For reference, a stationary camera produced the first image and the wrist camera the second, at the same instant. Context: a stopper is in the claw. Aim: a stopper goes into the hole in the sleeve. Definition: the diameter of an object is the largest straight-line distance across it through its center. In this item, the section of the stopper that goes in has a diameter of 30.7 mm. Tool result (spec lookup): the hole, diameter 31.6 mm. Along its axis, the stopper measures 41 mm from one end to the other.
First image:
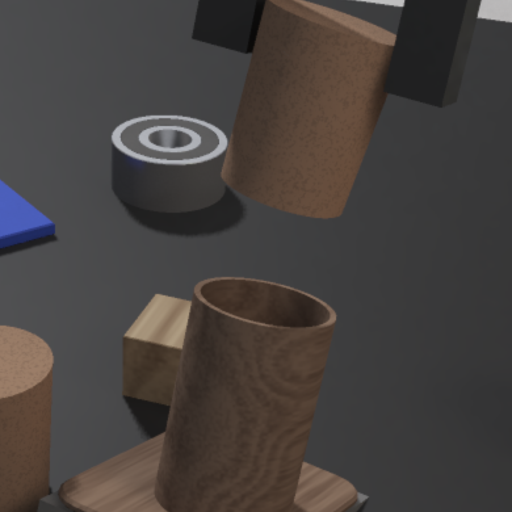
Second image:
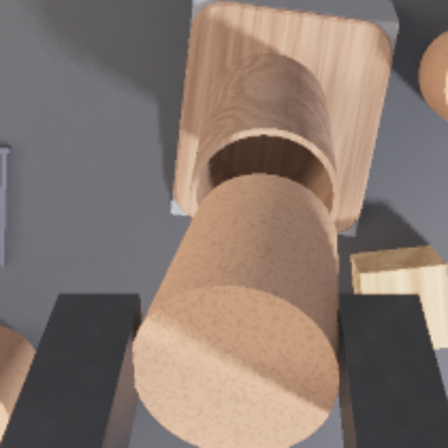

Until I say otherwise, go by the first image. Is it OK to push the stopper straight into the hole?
Not yet. Swing the stopper's tail end 6° left, pivoting on its leading end. Shift the stopper 1.7 mm right and 5.2 mm away from the camera. Then push it straight in.

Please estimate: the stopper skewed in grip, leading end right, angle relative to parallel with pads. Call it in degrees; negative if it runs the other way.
-6

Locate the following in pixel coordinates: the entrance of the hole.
(265, 302)

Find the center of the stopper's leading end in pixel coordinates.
(282, 192)

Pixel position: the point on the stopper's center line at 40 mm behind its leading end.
(335, 26)

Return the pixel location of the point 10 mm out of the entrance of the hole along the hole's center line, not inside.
(274, 263)

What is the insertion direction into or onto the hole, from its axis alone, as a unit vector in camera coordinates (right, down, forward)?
[-0.23, 0.93, 0.27]

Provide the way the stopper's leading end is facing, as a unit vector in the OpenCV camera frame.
[-0.32, 0.90, 0.29]

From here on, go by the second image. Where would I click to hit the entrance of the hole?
(264, 197)

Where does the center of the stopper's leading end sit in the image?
(263, 239)

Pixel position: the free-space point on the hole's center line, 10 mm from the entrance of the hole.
(264, 218)

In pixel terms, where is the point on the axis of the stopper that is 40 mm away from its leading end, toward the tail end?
(235, 369)

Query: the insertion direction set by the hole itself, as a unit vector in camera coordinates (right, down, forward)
[0.00, -0.42, 0.91]

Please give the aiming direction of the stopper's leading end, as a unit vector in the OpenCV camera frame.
[0.10, -0.42, 0.90]

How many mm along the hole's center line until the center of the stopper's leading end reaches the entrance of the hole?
28.4 mm

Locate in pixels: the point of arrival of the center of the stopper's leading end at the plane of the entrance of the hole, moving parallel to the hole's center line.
(265, 176)

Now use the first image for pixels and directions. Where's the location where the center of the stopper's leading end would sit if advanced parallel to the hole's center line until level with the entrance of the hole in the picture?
(257, 307)
